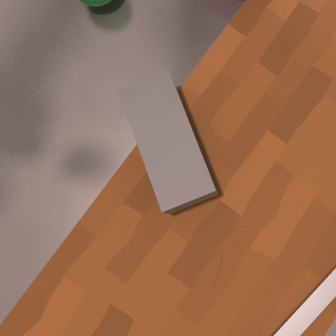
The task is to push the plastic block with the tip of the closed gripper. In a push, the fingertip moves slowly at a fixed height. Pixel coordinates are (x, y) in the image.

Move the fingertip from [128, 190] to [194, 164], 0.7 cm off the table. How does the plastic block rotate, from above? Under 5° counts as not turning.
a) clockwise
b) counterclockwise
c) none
b
